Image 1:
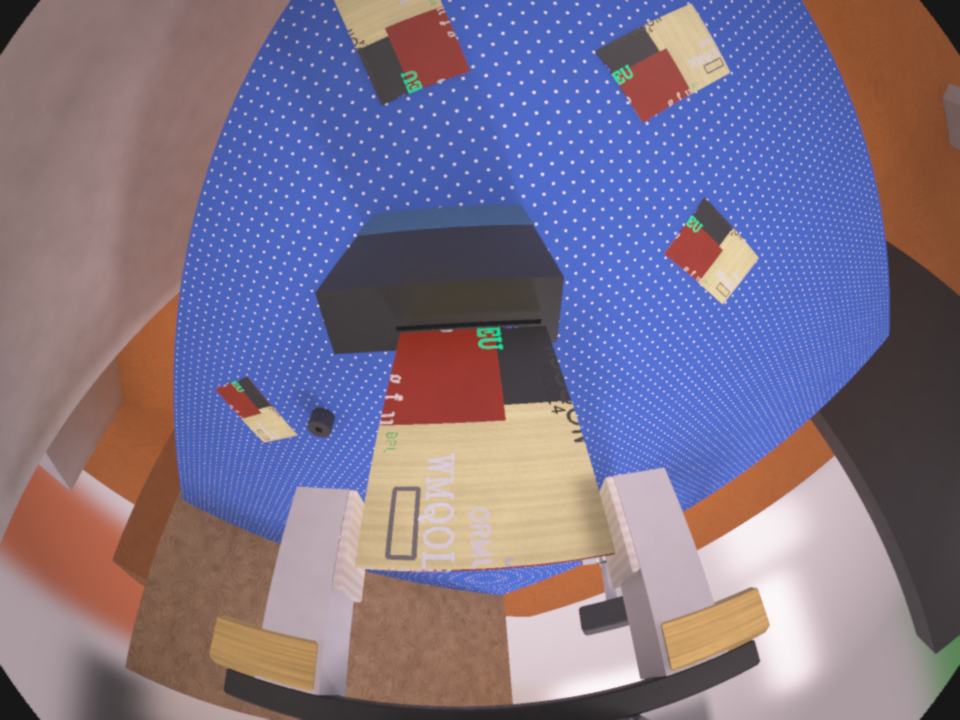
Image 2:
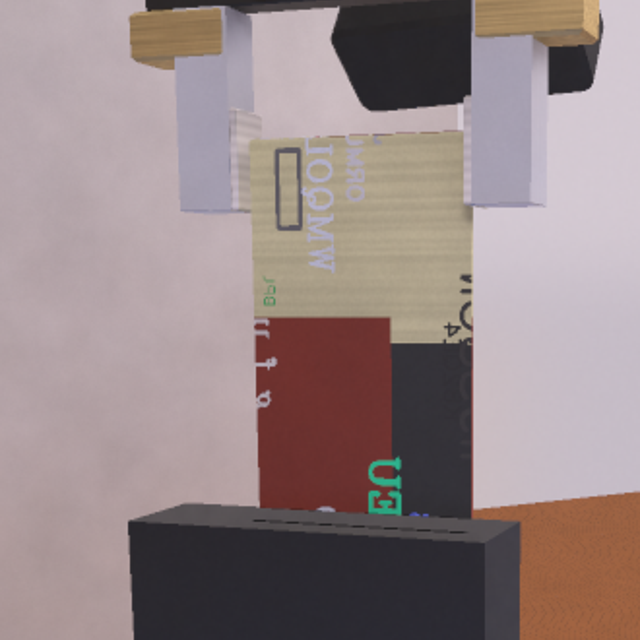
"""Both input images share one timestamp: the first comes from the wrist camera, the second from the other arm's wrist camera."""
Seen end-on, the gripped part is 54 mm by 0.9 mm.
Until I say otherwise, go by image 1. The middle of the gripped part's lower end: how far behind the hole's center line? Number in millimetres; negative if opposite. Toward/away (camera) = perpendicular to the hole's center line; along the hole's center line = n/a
0.1
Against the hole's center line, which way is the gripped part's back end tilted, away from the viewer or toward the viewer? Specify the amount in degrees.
Toward, 1 degree
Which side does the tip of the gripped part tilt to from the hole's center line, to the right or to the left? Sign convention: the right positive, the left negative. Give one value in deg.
0
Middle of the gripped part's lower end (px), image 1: x=473, y=329
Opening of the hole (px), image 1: x=468, y=324
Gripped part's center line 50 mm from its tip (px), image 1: x=478, y=435
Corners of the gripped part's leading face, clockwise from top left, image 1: x=404, y=332, x=542, y=325, x=541, y=327, x=404, y=334
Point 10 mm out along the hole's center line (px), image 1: x=469, y=340
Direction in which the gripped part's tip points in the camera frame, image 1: [-0.04, -0.61, 0.79]
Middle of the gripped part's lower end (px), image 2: x=363, y=513
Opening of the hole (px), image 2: x=357, y=526
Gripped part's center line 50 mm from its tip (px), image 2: x=360, y=297
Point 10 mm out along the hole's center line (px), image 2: x=356, y=484
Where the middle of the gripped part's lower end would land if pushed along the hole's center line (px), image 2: x=363, y=526
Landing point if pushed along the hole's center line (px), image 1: x=472, y=324
